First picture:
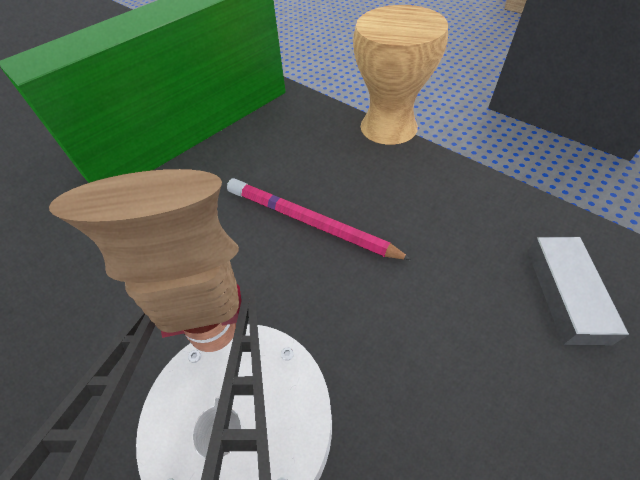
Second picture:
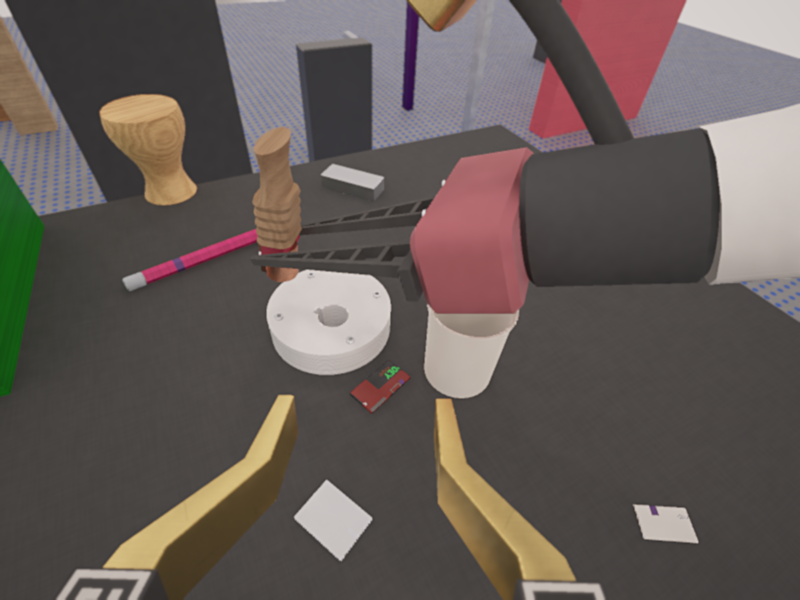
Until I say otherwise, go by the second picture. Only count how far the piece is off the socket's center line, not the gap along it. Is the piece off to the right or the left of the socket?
It's off to the left.

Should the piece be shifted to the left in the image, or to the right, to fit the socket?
It should be shifted to the right.

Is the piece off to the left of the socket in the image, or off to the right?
It's off to the left.

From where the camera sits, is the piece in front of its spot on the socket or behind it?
behind

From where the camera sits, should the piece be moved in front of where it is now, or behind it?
in front

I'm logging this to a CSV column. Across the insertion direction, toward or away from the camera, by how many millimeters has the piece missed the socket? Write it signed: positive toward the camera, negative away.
-19.7

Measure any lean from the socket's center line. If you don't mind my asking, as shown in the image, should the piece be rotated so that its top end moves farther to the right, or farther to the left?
Its top end should move 5° farther to the left.

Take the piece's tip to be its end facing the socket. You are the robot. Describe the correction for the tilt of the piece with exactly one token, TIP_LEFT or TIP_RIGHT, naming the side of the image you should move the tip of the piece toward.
TIP_RIGHT

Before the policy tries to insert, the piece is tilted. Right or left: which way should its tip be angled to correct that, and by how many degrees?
Right, 5 degrees

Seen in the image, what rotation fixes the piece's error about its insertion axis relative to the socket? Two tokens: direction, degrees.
clockwise 12

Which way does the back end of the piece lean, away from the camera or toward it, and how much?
Away from the camera, 3 degrees.

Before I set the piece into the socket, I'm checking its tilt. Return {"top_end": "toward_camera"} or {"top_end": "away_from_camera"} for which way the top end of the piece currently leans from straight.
{"top_end": "away_from_camera"}

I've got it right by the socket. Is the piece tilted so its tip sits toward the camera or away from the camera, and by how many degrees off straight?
Tip toward the camera, 3°
